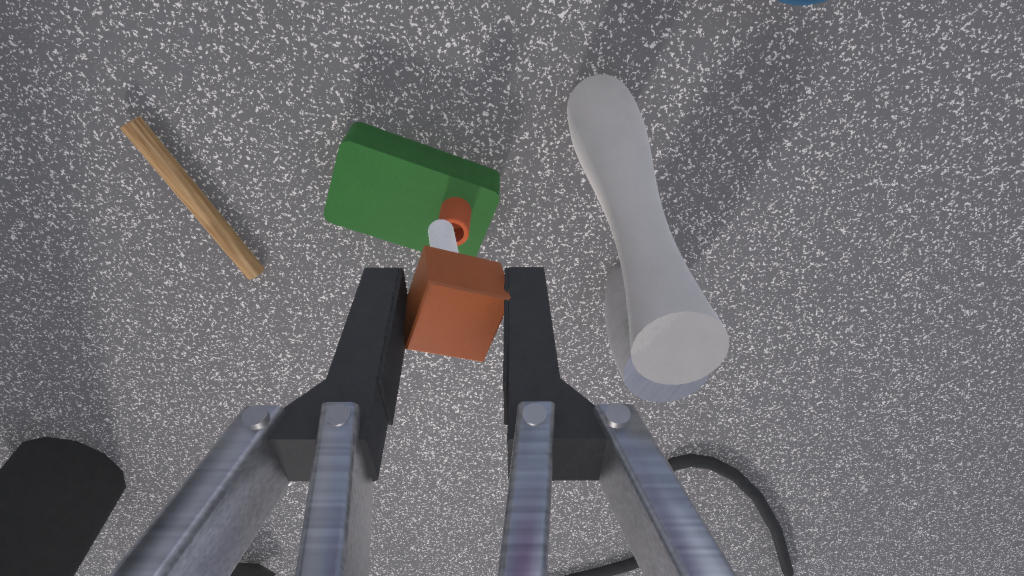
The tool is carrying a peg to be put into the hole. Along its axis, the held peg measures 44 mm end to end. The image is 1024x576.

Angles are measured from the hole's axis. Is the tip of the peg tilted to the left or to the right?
The tip is tilted to the left.

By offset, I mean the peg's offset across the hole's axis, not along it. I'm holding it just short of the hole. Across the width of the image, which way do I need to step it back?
To the right.

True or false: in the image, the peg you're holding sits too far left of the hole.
True

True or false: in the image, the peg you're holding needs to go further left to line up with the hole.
False

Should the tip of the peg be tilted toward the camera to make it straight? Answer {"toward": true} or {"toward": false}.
{"toward": true}

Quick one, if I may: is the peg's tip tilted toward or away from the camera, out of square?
Away

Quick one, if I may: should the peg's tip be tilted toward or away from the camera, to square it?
Toward

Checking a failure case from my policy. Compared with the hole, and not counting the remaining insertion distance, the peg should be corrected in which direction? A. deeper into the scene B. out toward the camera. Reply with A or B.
A

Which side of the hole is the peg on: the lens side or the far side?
the lens side
